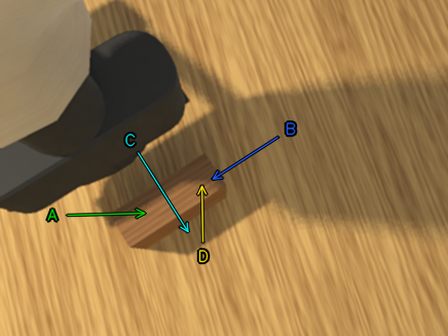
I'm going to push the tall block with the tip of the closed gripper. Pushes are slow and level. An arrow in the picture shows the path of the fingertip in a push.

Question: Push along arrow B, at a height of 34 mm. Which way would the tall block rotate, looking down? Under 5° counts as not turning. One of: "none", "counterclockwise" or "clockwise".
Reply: none
